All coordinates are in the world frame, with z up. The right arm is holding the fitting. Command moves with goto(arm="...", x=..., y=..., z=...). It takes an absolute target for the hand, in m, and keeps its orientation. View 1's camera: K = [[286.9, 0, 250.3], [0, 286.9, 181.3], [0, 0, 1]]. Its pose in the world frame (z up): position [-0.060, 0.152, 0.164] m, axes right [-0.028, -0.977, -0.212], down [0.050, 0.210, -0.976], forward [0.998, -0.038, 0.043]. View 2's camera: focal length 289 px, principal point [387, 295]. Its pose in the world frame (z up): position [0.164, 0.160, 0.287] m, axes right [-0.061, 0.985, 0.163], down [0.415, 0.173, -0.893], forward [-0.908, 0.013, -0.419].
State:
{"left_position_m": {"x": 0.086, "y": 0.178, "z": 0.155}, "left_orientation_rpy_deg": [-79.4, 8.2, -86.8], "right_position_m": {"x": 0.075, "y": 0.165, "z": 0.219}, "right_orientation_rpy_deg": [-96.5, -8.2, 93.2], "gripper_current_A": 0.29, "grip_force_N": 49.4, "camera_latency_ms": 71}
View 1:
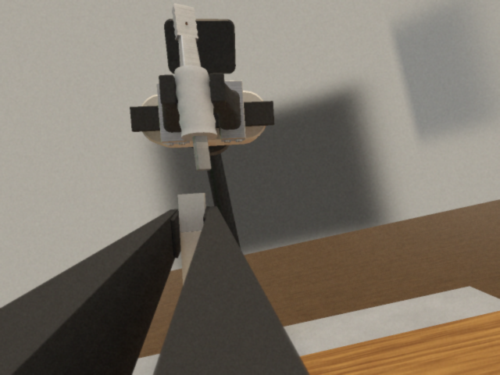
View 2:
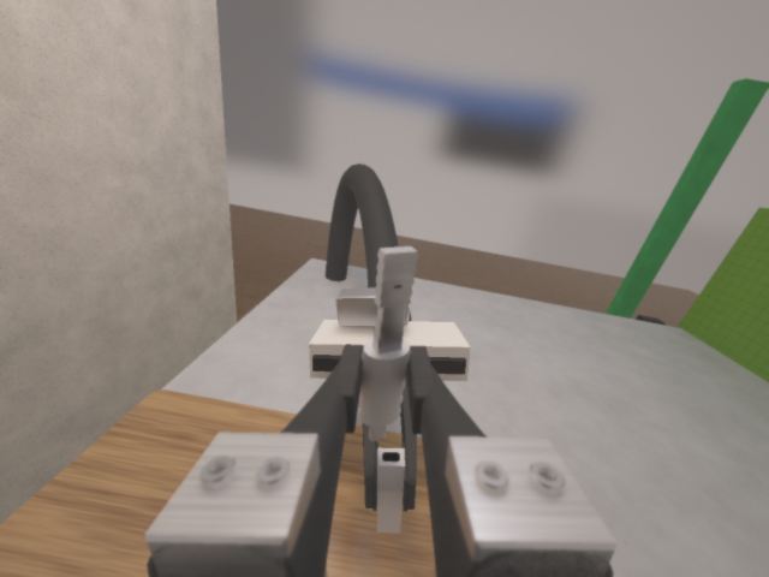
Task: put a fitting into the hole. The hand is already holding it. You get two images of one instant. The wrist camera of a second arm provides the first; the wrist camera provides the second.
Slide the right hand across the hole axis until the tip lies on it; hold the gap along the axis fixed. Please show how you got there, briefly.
Now at {"x": 0.075, "y": 0.165, "z": 0.219}
Move by {"x": 0.001, "y": 0.007, "z": 0.001}
x: 0.075 + 0.001 = 0.076
y: 0.165 + 0.007 = 0.172
z: 0.219 + 0.001 = 0.220
Final answer: goto(arm="right", x=0.076, y=0.172, z=0.220)

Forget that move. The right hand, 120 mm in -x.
goto(arm="right", x=-0.045, y=0.165, z=0.219)

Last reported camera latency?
71 ms
